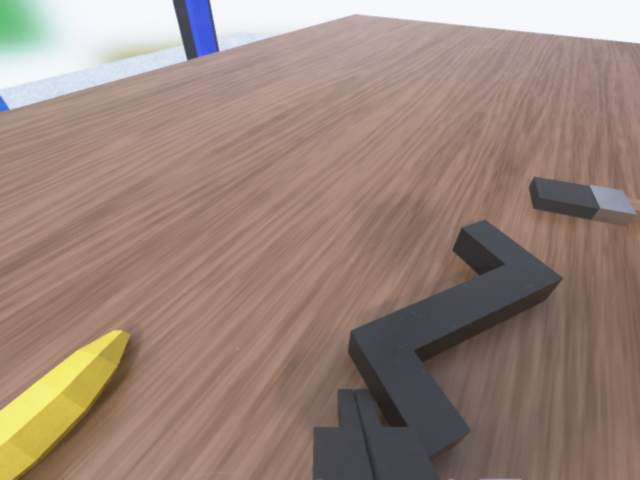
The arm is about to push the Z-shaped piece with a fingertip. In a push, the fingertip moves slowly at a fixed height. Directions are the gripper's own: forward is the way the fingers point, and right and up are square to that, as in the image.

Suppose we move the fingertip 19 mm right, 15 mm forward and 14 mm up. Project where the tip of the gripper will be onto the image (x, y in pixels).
(385, 360)

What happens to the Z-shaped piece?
It slides along with almost no turn.

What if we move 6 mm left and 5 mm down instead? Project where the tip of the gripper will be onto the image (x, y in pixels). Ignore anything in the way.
(341, 409)

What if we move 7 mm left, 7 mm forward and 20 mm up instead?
(337, 354)

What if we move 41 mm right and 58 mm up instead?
(435, 282)

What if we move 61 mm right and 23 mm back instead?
(504, 426)

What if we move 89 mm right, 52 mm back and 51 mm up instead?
(638, 319)
